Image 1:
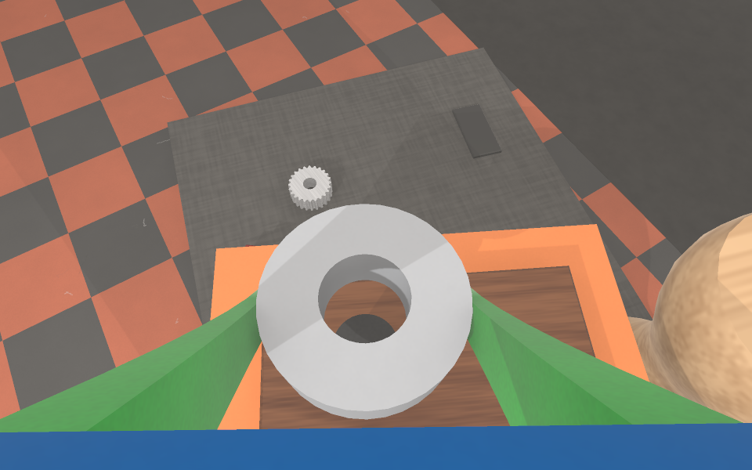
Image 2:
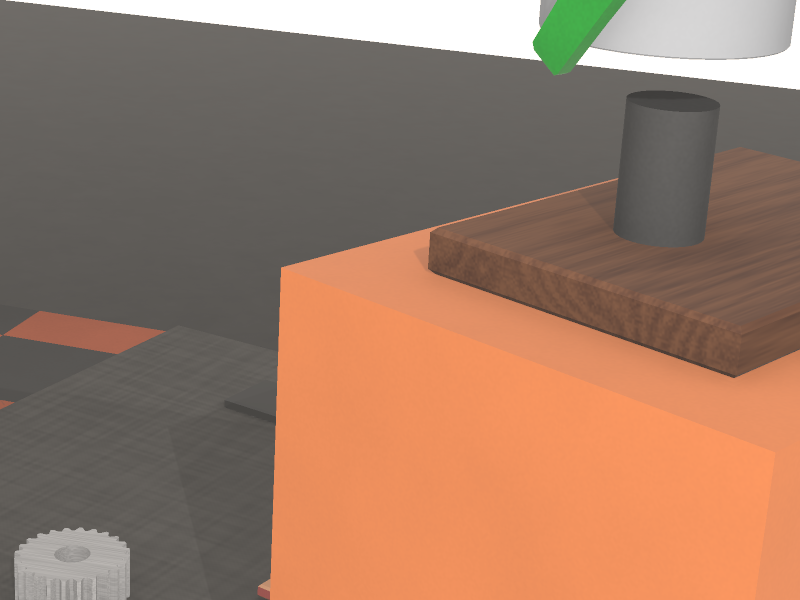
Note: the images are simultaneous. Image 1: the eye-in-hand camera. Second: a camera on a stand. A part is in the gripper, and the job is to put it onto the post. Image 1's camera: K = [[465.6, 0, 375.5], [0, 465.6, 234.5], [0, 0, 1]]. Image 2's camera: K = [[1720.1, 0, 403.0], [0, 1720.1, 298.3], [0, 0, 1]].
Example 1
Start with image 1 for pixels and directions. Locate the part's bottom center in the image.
[365, 318]

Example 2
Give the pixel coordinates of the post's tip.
[365, 345]

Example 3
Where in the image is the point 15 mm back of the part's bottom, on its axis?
[364, 296]

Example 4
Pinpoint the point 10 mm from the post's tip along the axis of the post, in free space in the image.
[365, 335]

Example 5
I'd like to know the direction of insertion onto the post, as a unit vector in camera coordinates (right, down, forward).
[-0.02, 0.45, 0.89]

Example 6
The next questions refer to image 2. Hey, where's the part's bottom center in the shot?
[663, 34]

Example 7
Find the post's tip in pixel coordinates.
[673, 101]

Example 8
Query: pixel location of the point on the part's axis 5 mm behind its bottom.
[666, 5]

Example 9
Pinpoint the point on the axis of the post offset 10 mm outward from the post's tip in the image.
[679, 45]

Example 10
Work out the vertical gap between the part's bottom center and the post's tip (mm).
11.4 mm

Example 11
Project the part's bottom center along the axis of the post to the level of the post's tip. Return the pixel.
[656, 96]

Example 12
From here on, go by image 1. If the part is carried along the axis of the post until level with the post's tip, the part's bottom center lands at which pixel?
[365, 331]

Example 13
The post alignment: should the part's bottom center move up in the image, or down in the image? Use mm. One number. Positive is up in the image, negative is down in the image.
-3.7

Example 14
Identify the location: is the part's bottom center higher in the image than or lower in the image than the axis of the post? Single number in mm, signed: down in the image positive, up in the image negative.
-3.7

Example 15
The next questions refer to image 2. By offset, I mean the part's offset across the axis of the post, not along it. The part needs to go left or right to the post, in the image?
Right

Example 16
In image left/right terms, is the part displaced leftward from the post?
Yes

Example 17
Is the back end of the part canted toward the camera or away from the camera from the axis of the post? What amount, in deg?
0.0°
